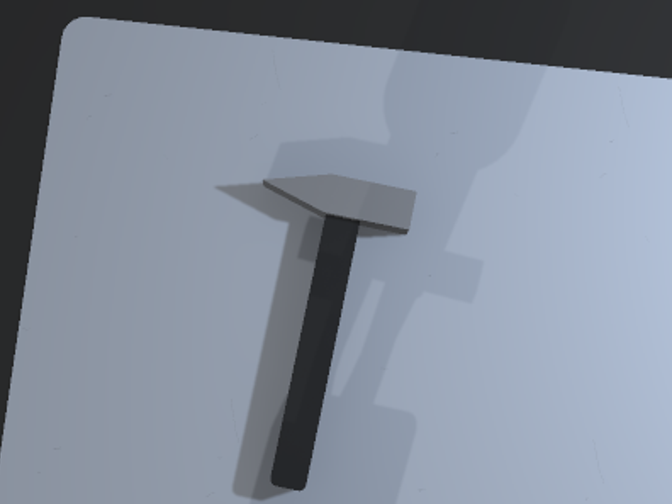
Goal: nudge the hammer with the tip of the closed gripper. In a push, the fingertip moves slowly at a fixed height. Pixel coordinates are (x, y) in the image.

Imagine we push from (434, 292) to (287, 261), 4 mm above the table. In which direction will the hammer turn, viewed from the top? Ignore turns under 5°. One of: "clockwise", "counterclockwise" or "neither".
clockwise
